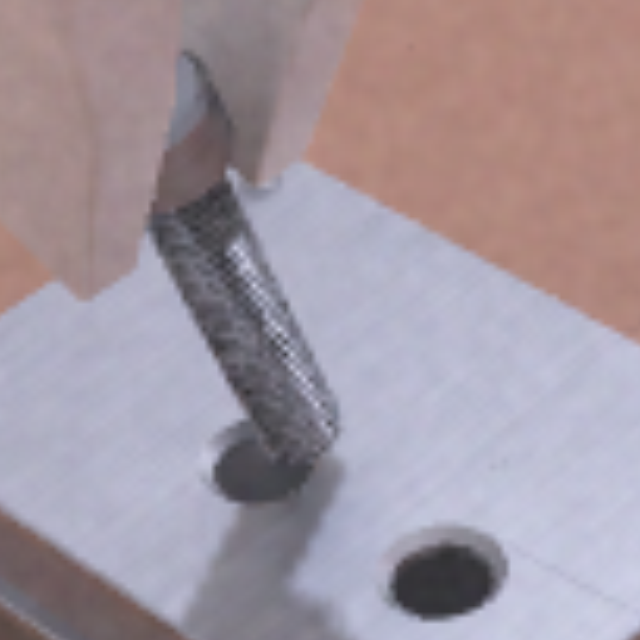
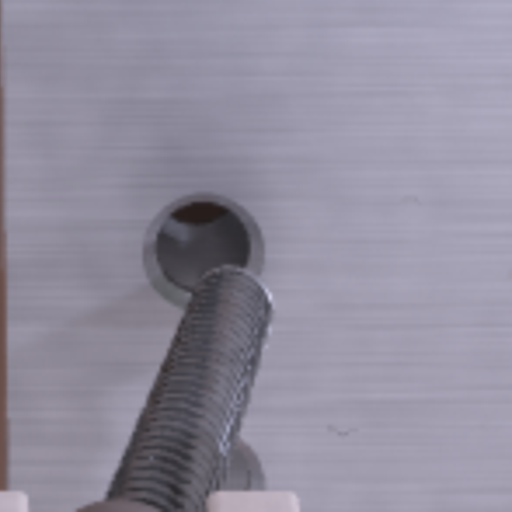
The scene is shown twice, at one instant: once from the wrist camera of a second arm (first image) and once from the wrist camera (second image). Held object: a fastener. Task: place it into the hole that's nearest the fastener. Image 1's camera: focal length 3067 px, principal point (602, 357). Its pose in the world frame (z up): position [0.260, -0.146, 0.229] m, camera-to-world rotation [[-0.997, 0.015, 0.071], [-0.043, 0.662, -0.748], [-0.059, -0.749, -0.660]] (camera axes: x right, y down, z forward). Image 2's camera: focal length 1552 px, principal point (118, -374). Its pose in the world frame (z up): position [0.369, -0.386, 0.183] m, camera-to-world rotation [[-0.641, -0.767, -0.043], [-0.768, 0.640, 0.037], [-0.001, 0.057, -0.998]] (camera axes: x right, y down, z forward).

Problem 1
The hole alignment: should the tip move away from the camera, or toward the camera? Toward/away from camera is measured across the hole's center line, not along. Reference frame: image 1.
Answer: away
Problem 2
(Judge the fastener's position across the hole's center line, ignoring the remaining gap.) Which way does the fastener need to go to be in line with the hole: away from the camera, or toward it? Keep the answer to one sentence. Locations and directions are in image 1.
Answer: It needs to go away from the camera.
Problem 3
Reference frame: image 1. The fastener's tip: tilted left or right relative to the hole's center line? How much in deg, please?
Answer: right, 11°
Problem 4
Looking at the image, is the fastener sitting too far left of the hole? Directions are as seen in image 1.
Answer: No
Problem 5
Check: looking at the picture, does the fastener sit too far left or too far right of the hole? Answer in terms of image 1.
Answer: Too far right
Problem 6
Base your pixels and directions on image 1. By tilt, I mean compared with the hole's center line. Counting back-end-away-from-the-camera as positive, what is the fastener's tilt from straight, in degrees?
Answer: -10 degrees
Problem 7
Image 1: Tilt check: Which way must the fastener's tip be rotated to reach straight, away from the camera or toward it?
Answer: The tip must be rotated 10° toward the camera.
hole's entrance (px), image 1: (261, 459)
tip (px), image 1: (301, 430)
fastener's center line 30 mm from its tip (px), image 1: (197, 225)
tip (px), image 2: (233, 304)
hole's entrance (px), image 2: (203, 253)
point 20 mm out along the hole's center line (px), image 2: (216, 364)
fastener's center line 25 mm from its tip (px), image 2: (175, 463)
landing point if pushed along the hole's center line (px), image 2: (231, 285)
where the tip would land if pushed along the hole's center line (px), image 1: (306, 458)
